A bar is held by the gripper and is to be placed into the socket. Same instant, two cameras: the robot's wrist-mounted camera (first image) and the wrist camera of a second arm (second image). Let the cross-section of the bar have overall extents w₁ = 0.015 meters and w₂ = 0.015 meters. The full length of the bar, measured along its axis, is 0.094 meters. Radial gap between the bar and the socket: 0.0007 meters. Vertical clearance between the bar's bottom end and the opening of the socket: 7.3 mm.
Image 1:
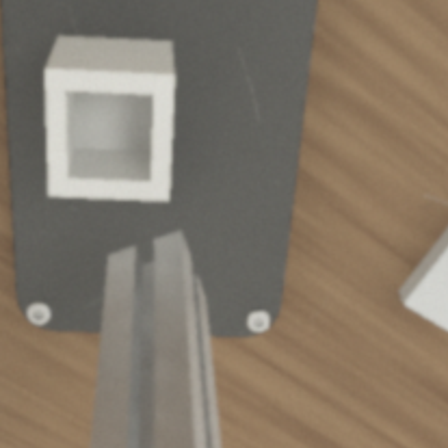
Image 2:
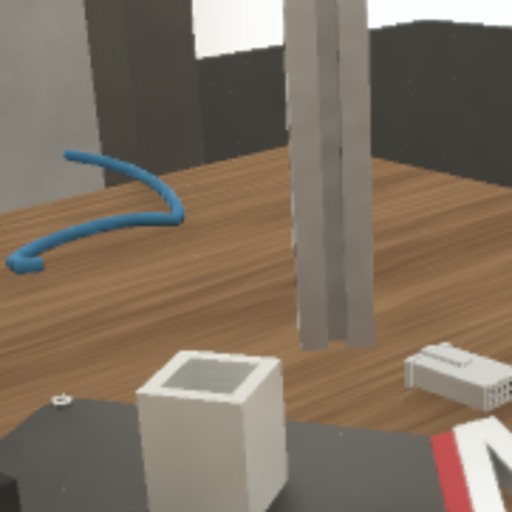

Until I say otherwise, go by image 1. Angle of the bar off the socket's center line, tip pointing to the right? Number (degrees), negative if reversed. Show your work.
Tip at (157, 276)
50 mm back along its center line: (159, 407)
If it were straight, that would be at (159, 407)
The difference has a component of 0.0 px to the right
At about 6.42 px/mm, that's 0.0 / 6.42 = 0.0 mm
Its rear end leans asin(0.0 / 50) = 0° that way
Answer: 0

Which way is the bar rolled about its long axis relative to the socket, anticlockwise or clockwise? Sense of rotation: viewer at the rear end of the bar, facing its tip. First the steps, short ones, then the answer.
Across its tip, its midline runs from (122, 288) to (193, 264)
Matched to the socket, that would run from (119, 275) to (195, 278)
So it's rolled about 22° anticlockwise
Answer: Anticlockwise

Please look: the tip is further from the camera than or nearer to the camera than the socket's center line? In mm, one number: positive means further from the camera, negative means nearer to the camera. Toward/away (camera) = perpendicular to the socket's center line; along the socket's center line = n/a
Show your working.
Image 1: tip at (157, 276), socket at (109, 137)
Image 2: tip at (334, 335), socket at (210, 375)
Let g be the gap along the axis, d the offset away from image 1's camera, and s the offset to the right in image 1
s ≈ 10.5 mm
In image 1 it looks 24.3 mm out along the axis: 0.28 g + 0.96 d - 0.1 s = 24.3
In image 2 it looks 6.2 mm out along the axis: 0.92 g - 0.17 d + 0.35 s = 6.2
Solving: g = 7.2 mm, d = 24.3 mm
Answer: 24.3

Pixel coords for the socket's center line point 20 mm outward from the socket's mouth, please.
(105, 171)

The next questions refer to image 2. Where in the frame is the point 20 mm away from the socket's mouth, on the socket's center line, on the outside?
(202, 285)

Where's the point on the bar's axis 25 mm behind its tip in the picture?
(330, 218)

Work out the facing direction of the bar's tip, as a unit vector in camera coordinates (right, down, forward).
[0.05, 0.90, 0.43]

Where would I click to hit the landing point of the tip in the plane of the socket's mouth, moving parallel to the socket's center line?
(336, 367)

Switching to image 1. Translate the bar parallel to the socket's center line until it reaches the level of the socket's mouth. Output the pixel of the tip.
(157, 262)

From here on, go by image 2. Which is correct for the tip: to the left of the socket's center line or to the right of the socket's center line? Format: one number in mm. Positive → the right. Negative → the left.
26.6

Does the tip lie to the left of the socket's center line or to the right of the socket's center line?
Right

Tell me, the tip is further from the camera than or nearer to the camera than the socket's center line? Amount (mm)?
0.4 mm further
